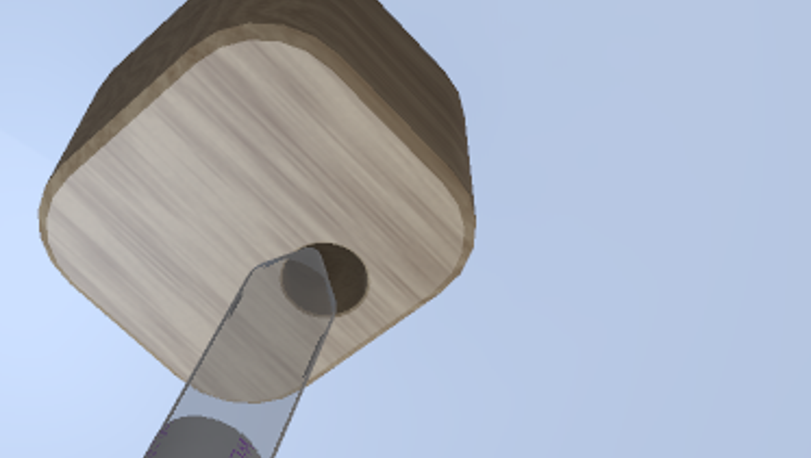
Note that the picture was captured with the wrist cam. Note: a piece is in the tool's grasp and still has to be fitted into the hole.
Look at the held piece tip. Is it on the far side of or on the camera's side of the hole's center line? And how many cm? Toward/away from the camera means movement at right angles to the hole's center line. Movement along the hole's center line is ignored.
Camera's side, 1.35 cm
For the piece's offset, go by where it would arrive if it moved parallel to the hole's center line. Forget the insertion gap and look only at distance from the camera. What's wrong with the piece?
Too close to the camera.
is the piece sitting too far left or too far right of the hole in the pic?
too far left
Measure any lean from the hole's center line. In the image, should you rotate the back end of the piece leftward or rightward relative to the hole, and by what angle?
Rightward, 11°
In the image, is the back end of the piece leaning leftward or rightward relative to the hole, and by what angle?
Leftward, 11°
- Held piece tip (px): (310, 257)
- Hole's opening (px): (324, 280)
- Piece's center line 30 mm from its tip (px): (225, 427)
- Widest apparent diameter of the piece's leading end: 23 px
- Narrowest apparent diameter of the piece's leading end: 19 px
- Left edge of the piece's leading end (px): (299, 254)
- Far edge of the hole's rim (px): (320, 315)
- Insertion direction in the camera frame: [0.11, -0.48, 0.87]
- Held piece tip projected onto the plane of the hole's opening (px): (319, 185)
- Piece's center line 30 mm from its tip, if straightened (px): (288, 436)
